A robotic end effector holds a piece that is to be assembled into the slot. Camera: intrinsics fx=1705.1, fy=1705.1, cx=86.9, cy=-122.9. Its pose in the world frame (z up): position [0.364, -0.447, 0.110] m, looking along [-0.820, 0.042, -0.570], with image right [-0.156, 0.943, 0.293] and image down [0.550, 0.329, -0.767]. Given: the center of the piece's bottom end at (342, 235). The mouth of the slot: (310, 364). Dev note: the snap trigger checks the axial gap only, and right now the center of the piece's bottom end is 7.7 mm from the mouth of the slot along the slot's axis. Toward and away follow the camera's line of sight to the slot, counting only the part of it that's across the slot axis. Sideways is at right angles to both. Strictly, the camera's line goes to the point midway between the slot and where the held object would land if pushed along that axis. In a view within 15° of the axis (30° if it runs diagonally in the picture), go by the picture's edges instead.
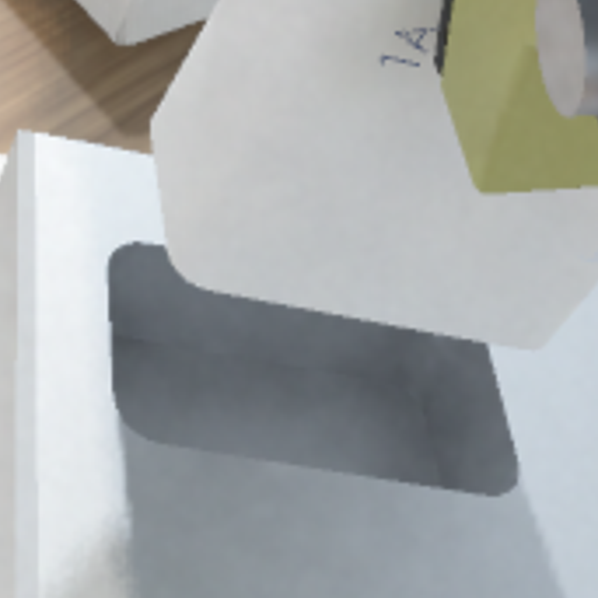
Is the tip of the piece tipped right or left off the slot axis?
left

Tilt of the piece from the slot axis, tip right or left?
left

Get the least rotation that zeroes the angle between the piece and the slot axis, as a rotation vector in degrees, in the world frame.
[4, 1, 0]

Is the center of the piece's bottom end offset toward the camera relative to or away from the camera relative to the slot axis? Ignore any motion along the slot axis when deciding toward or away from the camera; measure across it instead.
away

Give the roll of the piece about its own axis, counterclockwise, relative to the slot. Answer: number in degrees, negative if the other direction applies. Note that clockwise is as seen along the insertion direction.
3

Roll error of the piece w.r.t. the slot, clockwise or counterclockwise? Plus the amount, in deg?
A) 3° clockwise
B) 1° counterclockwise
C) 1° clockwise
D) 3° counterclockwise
D

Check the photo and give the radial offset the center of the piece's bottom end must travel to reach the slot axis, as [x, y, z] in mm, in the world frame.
[3.1, 1.2, 0.0]

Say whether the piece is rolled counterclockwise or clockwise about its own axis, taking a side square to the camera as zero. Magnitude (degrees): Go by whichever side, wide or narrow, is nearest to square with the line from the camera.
counterclockwise, 36°

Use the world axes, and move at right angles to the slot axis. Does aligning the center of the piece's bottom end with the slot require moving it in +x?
yes

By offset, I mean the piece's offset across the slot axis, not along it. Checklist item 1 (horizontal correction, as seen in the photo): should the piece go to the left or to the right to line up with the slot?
Right

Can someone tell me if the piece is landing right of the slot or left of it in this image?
It's landing left of it.

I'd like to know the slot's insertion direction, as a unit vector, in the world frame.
[0.00, 0.00, -1.00]

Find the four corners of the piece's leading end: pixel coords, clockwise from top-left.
(154, 124), (483, 195), (536, 351), (177, 283)

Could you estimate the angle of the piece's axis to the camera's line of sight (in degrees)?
50°

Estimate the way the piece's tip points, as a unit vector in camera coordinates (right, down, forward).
[-0.36, 0.75, 0.55]

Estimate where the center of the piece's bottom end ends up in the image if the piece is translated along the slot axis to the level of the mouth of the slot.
(294, 318)
